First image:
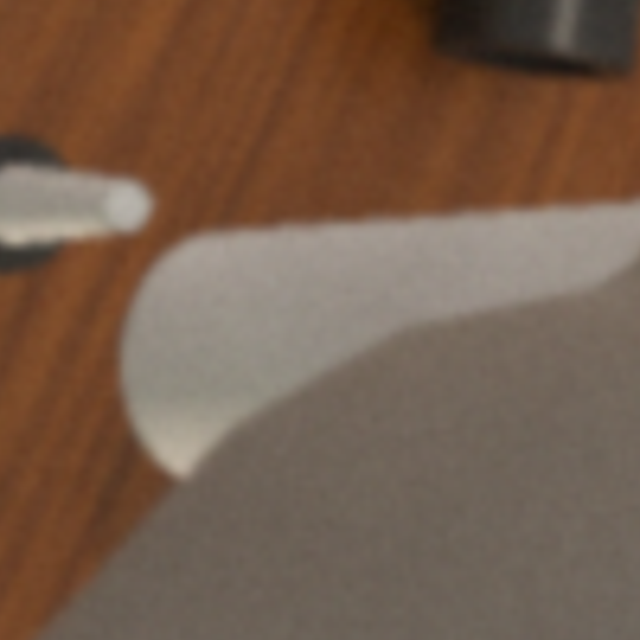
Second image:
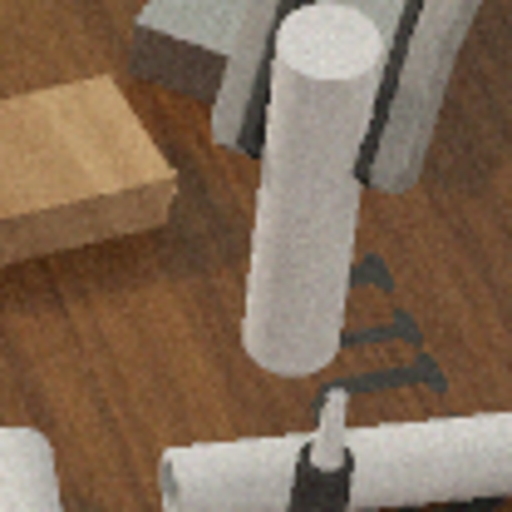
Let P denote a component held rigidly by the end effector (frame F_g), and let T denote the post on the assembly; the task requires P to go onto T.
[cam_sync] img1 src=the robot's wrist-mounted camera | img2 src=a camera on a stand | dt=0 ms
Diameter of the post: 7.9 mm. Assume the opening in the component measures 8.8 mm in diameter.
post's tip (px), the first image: x=127, y=205
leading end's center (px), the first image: x=219, y=358
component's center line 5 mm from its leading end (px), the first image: x=288, y=356
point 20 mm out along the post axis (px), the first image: x=368, y=208
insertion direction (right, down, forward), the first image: [-0.69, 0.07, 0.73]
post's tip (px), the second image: x=337, y=396
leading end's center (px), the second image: x=290, y=339
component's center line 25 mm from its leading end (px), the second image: x=307, y=207
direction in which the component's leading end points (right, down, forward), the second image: [0.03, 0.62, 0.78]
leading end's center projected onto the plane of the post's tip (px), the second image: x=285, y=370
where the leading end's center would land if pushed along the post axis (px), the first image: x=159, y=353

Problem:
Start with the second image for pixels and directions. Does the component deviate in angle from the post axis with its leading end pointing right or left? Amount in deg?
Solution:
1 degree right

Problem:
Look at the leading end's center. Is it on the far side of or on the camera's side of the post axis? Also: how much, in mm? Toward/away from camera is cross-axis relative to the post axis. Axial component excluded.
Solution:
3 mm to the far side

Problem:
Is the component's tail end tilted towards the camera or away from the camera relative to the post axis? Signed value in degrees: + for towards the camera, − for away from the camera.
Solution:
7

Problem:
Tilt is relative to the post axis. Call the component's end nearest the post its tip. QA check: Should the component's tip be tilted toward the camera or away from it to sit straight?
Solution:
The tip should be tilted 7° toward the camera.

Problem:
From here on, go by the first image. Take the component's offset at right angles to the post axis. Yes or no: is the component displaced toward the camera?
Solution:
No
